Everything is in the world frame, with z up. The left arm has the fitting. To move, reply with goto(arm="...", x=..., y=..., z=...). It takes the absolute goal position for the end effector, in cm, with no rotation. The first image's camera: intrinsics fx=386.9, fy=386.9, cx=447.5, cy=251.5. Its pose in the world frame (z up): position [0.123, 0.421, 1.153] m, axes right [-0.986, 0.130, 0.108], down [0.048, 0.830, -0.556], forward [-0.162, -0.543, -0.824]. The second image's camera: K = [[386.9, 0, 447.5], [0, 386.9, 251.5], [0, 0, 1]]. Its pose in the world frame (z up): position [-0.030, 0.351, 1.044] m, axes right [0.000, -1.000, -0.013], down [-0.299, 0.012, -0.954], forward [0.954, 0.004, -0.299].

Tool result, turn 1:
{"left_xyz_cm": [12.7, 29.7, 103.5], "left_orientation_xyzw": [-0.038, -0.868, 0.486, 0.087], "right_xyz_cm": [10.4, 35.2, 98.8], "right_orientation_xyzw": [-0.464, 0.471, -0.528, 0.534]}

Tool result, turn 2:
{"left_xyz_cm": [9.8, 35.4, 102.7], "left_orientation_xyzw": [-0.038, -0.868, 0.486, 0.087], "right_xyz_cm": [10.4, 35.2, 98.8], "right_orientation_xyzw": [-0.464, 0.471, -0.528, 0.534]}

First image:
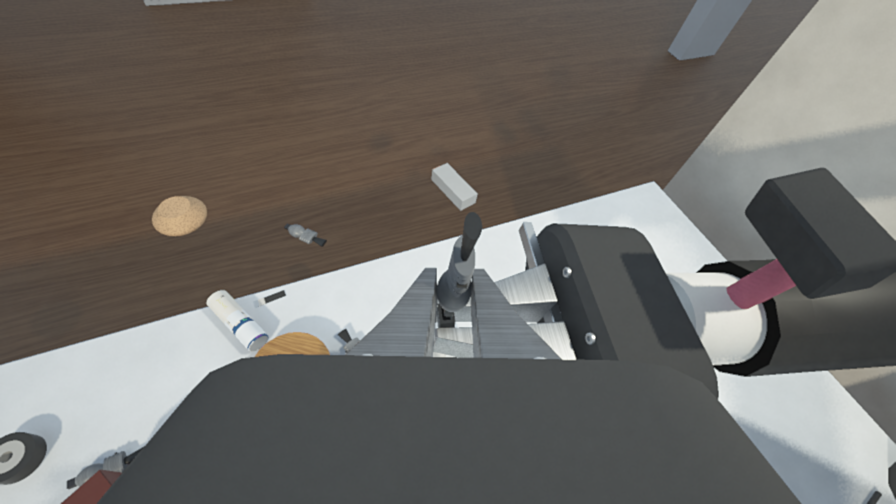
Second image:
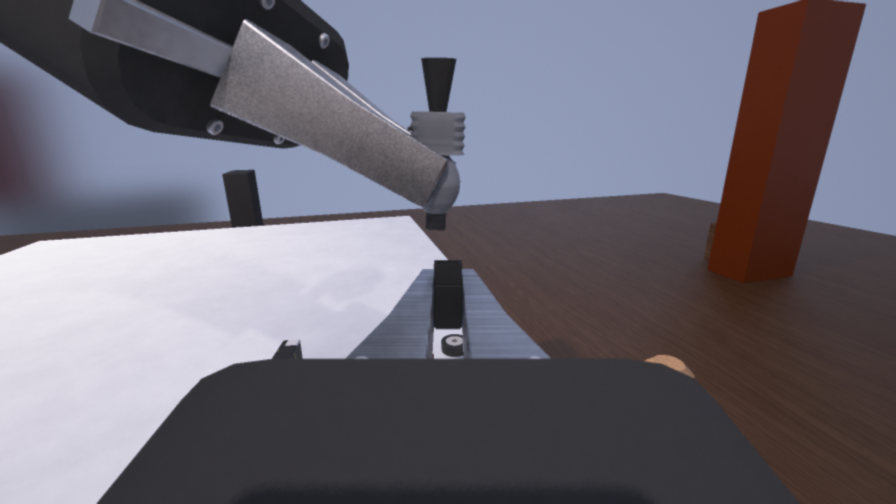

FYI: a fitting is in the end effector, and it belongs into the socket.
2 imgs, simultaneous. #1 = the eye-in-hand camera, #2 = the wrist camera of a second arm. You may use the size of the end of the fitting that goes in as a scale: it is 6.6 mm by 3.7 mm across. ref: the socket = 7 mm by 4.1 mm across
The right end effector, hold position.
goto(arm="right", x=10.4, y=35.2, z=98.8)
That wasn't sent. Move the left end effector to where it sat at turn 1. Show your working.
Now at [9.8, 35.4, 102.7]
Move by [2.9, -5.7, 0.8]
x: 9.8 + 2.9 = 12.7
y: 35.4 - 5.7 = 29.7
z: 102.7 + 0.8 = 103.5
=> goto(arm="left", x=12.7, y=29.7, z=103.5)
